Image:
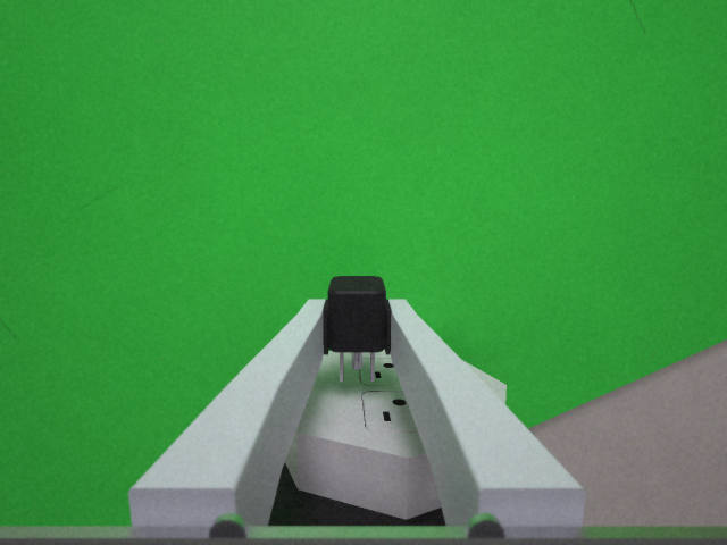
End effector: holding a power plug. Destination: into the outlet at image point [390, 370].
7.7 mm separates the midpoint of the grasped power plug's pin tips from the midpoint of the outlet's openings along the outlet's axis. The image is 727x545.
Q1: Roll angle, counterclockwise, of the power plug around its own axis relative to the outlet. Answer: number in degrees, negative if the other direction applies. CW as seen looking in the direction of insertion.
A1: -2.4
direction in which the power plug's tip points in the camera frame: [0.00, 0.98, 0.18]
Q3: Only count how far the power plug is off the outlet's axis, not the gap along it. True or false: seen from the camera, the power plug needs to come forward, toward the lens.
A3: False
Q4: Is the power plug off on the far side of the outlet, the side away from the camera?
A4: No
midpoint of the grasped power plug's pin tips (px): [357, 373]
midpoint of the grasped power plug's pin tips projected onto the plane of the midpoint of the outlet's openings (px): [356, 390]
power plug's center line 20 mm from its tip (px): [357, 329]
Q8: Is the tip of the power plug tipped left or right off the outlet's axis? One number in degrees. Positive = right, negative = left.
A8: 0.9
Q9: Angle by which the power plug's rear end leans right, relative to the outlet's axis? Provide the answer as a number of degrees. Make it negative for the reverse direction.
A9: -0.9
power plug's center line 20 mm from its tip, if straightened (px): [357, 329]
